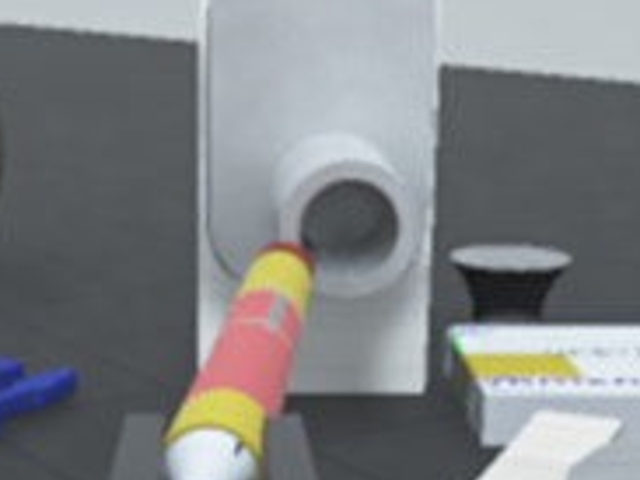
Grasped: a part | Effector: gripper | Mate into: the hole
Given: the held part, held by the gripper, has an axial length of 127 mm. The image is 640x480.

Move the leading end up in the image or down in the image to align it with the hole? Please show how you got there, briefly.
Leading end at (283, 270), hole at (349, 229)
Gap along the axis ≈ 3.5 mm
Pushed straight in, it lands at (282, 266)
Its miss has a component of 37.1 px down in the image
Scale that way ≈ 6.04 px/mm
Offset = 37.1 / 6.04 = 6.1 mm
Final answer: Up

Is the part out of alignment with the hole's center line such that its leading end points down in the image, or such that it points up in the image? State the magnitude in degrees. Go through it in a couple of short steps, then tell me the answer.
Leading end at (283, 270)
50 mm back along its center line: (260, 334)
If it were straight, that would be at (299, 346)
The difference has a component of 11.6 px up in the image
At about 7.36 px/mm, that's 11.6 / 7.36 = 1.6 mm
Its back end leans asin(1.6 / 50) = 2° that way, so its leading end points down in the image
Final answer: 2° down
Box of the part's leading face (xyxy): [259, 246, 308, 295]
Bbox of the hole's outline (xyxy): [298, 178, 399, 279]
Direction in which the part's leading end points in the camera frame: [0.10, -0.29, 0.95]
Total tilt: 6°
